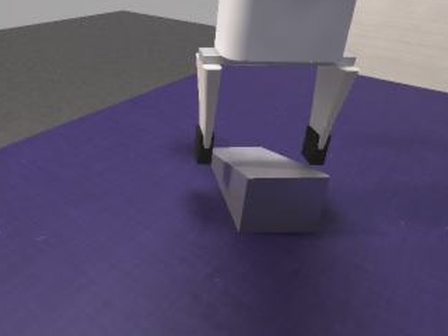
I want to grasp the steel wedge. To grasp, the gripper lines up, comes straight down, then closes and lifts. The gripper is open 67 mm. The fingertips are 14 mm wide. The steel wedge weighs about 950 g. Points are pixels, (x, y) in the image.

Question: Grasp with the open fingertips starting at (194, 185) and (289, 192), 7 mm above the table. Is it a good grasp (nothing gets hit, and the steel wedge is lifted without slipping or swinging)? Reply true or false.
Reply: false
